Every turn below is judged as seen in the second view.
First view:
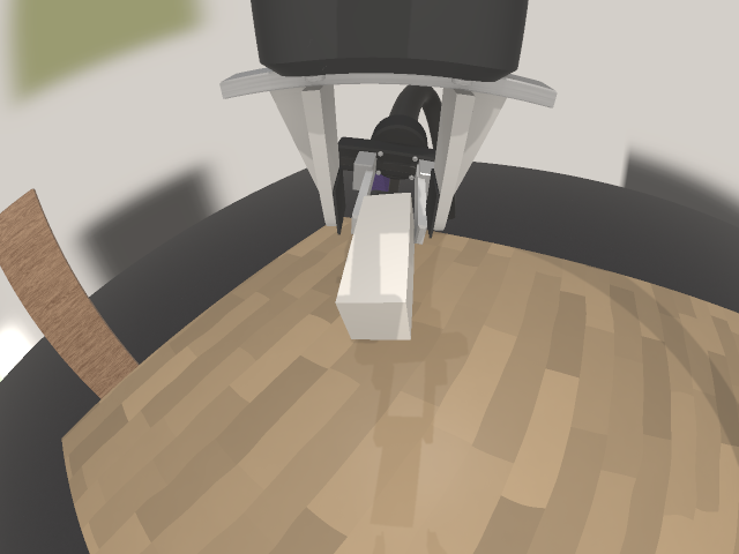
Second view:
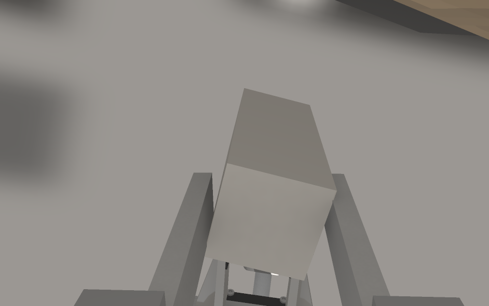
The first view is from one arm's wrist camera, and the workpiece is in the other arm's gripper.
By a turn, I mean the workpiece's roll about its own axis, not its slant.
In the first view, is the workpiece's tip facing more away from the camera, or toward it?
Toward

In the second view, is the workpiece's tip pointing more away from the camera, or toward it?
Away

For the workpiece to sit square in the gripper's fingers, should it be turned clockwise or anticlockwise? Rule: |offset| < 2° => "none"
Anticlockwise
